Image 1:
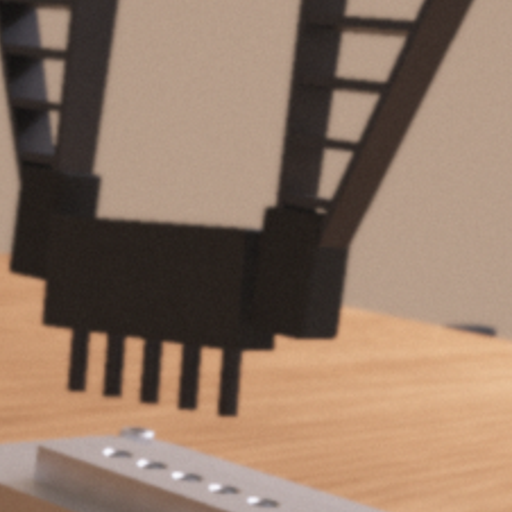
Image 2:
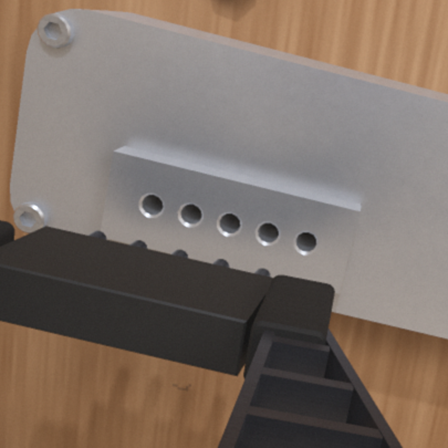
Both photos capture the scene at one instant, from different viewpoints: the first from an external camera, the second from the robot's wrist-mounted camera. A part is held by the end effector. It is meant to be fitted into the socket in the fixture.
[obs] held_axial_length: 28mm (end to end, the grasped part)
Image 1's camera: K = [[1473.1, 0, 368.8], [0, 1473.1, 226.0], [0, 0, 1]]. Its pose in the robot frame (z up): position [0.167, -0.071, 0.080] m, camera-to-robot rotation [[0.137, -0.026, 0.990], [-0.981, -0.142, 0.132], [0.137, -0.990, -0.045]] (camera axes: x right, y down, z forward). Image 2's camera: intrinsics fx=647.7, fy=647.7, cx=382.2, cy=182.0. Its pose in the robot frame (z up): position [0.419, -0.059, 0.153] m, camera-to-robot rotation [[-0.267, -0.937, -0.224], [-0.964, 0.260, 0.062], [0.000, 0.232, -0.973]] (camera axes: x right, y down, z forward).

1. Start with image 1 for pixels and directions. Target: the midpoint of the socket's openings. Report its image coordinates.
(188, 477)
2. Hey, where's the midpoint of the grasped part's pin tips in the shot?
(148, 402)
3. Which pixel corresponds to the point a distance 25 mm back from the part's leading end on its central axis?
(161, 243)
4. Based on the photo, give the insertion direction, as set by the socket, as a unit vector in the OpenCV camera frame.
[-0.14, 0.99, 0.04]
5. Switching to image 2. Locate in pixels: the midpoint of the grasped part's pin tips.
(180, 257)
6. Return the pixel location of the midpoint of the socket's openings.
(229, 224)
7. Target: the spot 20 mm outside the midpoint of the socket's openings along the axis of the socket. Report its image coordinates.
(202, 258)
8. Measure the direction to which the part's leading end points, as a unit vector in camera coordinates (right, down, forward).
[0.08, -0.20, 0.98]
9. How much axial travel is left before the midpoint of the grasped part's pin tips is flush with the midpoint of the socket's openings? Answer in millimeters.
10.8 mm
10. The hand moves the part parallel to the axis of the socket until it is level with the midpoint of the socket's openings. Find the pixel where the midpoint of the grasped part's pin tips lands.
(196, 239)
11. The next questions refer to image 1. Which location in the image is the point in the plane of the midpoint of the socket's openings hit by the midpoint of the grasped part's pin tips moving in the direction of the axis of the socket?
(139, 470)
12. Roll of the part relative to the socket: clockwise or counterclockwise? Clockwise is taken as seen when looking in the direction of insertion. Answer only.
counterclockwise
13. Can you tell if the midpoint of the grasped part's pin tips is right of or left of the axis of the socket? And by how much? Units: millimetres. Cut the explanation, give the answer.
left, 7.6 mm
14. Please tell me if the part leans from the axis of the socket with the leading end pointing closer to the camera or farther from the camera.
closer
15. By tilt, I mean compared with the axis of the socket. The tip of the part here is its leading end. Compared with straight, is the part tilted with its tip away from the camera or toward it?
It's tilted with its tip toward the camera.
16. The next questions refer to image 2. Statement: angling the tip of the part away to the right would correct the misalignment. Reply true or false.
false
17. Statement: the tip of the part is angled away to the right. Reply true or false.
true
